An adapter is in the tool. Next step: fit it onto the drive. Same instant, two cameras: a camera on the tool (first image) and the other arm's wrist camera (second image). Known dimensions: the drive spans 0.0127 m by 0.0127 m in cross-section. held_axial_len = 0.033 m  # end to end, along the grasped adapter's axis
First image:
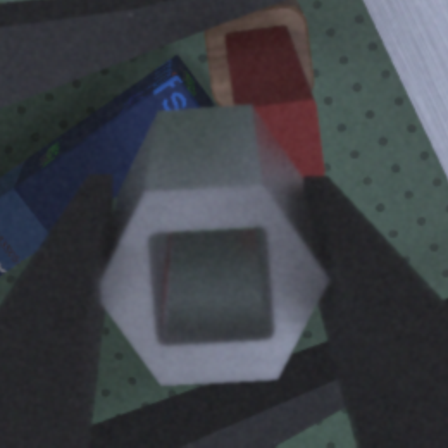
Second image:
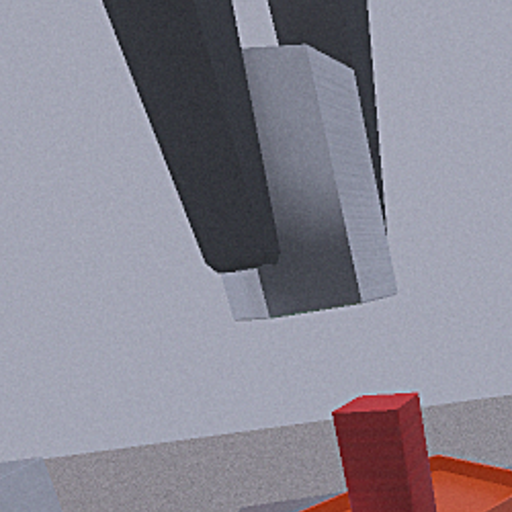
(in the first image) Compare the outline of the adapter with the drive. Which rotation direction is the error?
Clockwise

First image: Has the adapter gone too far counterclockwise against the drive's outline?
No

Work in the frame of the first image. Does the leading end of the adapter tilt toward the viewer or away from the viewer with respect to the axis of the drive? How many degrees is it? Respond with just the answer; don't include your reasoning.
Away, 2.3°

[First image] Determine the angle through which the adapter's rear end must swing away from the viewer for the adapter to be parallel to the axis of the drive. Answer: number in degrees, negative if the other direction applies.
2.3

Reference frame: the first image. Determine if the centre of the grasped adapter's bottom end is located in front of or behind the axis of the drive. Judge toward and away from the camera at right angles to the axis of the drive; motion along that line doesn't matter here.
In front

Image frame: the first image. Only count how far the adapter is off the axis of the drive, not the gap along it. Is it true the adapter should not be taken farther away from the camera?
No
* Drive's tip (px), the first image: [279, 143]
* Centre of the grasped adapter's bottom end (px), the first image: [211, 185]
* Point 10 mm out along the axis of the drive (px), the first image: [285, 166]
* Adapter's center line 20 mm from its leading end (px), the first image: [211, 240]
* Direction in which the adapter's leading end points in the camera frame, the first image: [0.05, -0.13, 0.99]
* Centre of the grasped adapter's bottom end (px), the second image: [318, 307]
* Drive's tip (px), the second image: [376, 402]
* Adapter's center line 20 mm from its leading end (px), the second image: [286, 173]
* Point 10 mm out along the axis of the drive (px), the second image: [367, 349]
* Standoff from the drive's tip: 18.8 mm
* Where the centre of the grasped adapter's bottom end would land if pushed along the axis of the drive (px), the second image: [340, 419]
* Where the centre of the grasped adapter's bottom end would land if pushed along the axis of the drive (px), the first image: [208, 140]

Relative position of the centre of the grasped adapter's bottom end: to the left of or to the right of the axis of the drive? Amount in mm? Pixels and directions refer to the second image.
Left, 6.7 mm
